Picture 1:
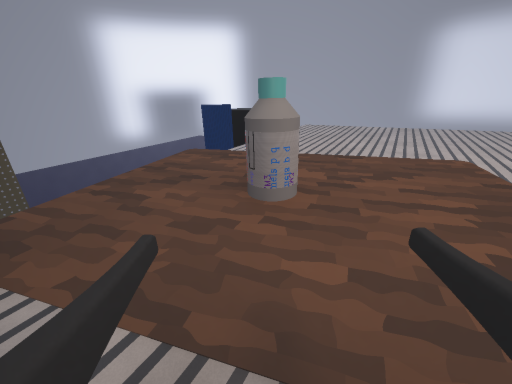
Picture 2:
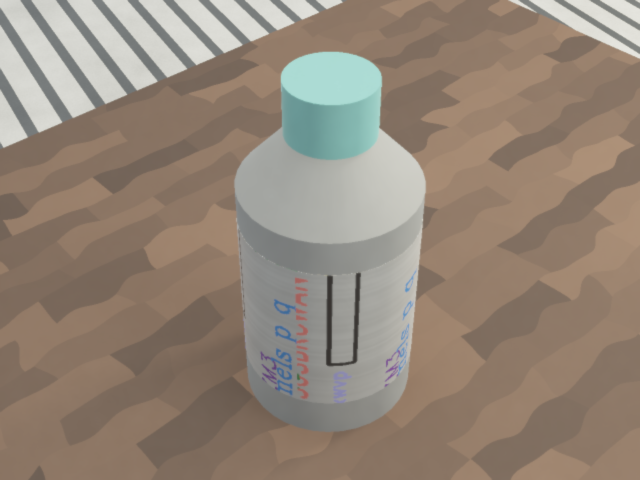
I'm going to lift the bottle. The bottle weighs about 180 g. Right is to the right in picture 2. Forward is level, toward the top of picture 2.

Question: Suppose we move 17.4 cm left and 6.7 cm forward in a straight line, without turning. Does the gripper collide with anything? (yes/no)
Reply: yes
